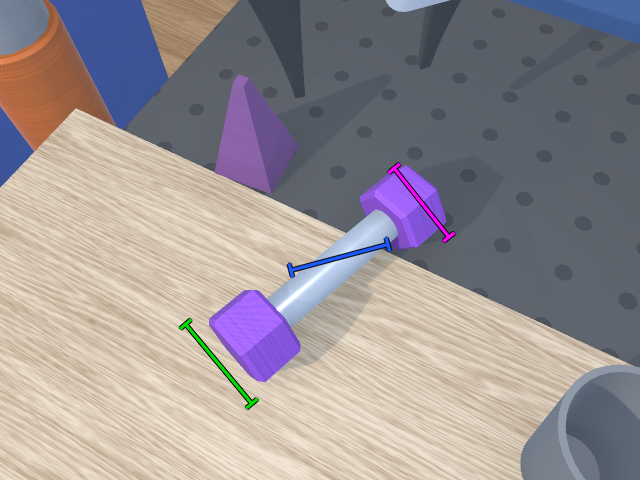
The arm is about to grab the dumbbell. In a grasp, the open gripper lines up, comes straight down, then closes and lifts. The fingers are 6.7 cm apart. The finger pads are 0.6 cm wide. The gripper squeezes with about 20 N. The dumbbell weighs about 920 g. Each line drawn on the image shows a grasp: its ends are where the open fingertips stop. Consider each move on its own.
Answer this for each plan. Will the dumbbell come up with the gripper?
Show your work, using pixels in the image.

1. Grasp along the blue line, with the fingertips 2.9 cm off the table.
Open fingertips: (290, 270) and (387, 244)
Way in: clear.
The fingers overlap it by 0.7 cm from their tips.
They meet a corner or a slope.
That's too steep for friction to hold.
Answer: No

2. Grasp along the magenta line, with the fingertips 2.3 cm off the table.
Open fingertips: (394, 168) and (448, 237)
Way in: clear.
The fingers overlap it by 2.6 cm from their tips.
They meet a corner or a slope.
That's too steep for friction to hold.
Answer: No
